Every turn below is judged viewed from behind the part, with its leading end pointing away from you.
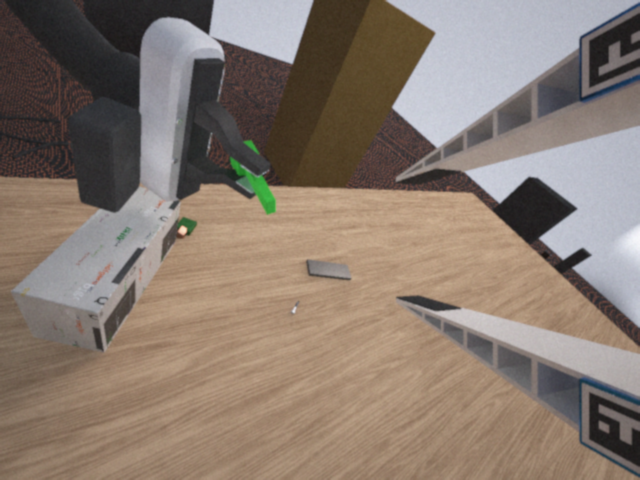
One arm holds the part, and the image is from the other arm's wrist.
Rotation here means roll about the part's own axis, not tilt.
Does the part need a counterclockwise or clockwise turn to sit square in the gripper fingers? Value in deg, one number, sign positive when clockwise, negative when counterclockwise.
-20.8
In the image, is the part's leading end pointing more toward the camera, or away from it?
toward
